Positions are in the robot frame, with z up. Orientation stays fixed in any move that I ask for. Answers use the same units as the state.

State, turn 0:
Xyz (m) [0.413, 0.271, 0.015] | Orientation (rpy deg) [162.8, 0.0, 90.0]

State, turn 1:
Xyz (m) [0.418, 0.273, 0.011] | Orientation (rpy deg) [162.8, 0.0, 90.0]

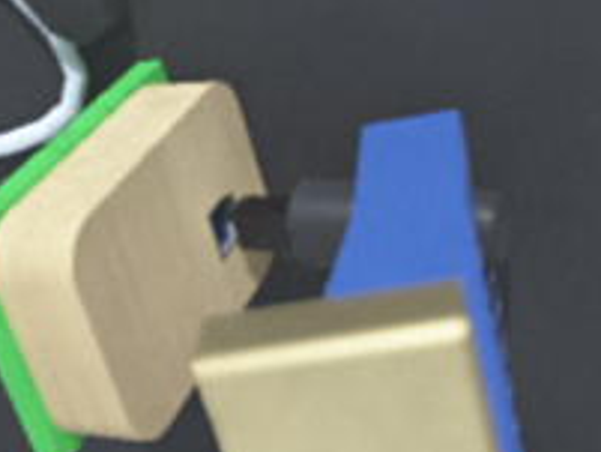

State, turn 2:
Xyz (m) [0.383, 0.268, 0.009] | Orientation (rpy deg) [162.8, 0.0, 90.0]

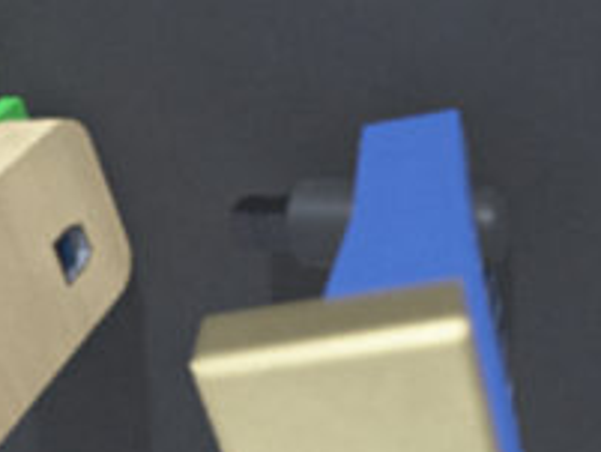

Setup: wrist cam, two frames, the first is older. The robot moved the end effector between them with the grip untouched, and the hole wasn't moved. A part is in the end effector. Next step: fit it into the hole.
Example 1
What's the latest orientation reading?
[162.8, 0.0, 90.0]
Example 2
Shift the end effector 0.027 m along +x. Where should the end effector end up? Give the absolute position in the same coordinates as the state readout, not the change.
[0.410, 0.268, 0.009]
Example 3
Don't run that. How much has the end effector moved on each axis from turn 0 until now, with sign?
[-0.030, -0.003, -0.006]
